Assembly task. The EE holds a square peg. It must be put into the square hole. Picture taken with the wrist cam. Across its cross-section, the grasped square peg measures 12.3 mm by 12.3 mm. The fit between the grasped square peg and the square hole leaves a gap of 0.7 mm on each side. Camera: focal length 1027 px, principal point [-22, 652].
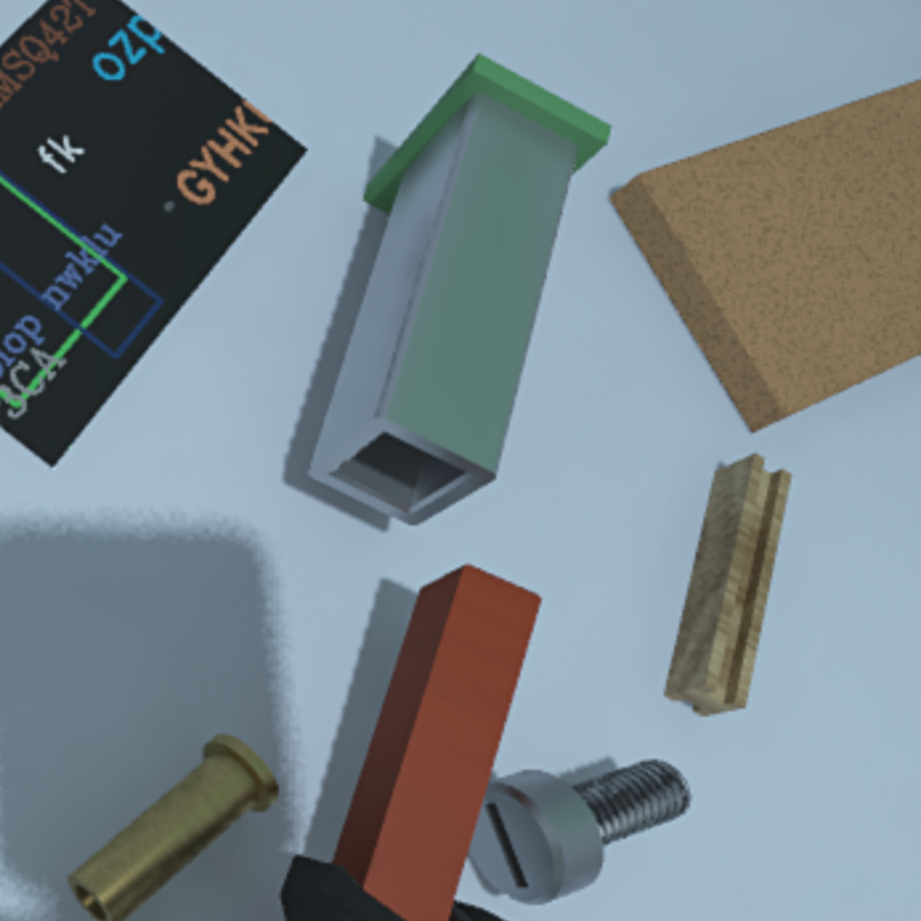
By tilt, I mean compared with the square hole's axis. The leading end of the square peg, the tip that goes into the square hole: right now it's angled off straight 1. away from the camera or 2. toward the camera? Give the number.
2
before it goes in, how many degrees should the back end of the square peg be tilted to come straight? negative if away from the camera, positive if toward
+4°
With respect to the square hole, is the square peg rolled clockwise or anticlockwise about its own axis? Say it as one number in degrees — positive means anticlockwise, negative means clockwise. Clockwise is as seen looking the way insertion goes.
5
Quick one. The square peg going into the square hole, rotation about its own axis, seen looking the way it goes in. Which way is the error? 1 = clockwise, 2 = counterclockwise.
2
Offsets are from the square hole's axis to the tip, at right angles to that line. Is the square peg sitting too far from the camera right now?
Yes
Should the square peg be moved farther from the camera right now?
No
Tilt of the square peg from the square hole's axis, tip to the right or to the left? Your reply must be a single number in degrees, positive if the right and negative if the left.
3
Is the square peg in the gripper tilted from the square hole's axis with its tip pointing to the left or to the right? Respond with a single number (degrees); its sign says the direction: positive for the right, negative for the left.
3
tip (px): [480, 588]
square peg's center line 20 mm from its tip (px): [443, 708]
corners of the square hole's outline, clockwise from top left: [333, 474], [385, 435], [466, 475], [408, 511]
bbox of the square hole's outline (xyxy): [333, 435, 466, 511]
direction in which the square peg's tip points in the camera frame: [0.38, -0.89, 0.23]
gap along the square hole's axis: 11.0 mm
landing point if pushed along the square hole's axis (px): [495, 526]
